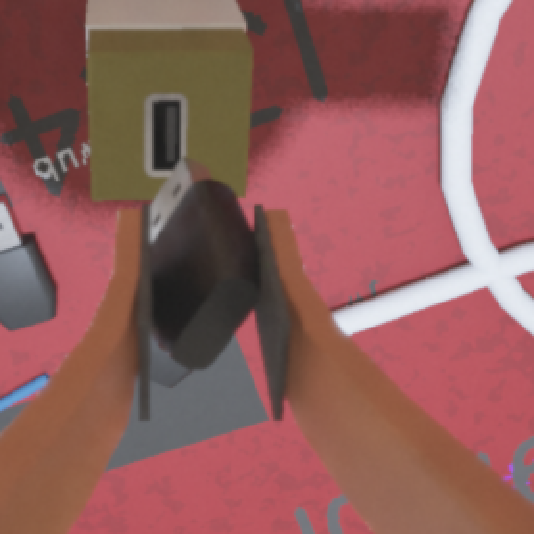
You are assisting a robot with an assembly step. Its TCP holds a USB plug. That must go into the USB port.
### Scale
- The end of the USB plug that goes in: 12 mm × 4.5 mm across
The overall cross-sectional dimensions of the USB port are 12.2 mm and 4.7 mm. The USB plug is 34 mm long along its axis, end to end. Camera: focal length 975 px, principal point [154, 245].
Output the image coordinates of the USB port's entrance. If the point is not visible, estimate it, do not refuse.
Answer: [165, 136]
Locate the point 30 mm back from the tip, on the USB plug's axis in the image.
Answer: [209, 305]
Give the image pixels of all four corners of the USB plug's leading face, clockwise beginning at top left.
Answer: [183, 154], [209, 167], [165, 232], [140, 219]
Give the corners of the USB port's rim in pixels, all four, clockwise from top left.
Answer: [151, 100], [181, 99], [180, 170], [151, 170]
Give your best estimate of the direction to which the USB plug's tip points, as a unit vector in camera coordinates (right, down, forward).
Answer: [-0.12, -0.49, 0.86]
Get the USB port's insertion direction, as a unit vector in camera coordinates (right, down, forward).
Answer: [-0.04, -0.47, 0.88]
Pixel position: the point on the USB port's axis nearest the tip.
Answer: [172, 184]
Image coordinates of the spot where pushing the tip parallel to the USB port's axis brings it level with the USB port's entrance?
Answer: [168, 145]
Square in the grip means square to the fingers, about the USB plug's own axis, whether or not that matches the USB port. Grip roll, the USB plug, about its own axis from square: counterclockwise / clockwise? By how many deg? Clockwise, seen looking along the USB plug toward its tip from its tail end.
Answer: Clockwise, 32 degrees
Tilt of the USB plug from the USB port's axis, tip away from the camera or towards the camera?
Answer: Towards
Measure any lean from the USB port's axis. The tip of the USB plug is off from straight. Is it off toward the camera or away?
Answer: toward
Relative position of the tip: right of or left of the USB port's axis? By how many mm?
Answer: Right, 0.2 mm
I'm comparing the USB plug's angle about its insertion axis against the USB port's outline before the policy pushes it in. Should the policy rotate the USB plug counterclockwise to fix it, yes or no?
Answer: Yes.
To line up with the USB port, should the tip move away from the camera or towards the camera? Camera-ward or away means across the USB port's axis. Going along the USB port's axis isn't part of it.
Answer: Towards
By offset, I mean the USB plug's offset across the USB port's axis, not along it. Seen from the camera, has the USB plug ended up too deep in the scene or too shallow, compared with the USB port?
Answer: Too deep
